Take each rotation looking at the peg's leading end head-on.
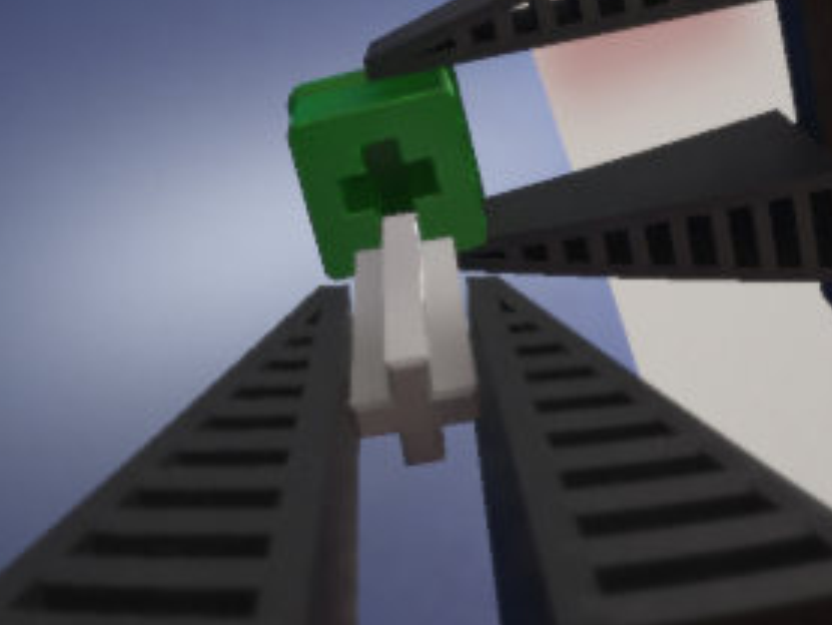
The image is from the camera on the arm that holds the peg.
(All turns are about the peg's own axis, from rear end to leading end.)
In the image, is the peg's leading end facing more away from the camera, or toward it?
away
